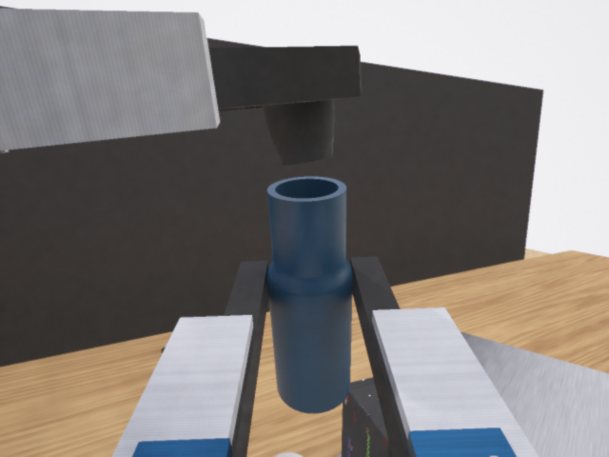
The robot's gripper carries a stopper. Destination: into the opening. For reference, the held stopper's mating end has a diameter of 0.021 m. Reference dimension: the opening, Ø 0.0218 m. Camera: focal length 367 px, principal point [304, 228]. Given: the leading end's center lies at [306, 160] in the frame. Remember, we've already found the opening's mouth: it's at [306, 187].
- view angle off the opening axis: 72.0 degrees
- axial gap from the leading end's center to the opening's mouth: 11.4 mm
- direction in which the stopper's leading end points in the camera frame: [0.16, 0.96, 0.23]
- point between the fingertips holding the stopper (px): [324, 80]
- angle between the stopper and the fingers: 88.2 degrees
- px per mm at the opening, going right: 2.9
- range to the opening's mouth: 12.6 cm
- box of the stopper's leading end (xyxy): [281, 156, 332, 165]

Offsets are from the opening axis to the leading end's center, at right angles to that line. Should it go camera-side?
No.

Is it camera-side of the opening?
Yes.

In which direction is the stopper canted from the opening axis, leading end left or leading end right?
right
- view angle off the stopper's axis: 86.8 degrees
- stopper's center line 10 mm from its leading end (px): [301, 127]
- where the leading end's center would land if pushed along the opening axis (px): [308, 196]
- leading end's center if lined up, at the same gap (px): [305, 154]
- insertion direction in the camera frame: [0.04, 0.91, 0.41]

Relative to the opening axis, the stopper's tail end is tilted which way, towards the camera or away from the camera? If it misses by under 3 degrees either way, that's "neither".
away
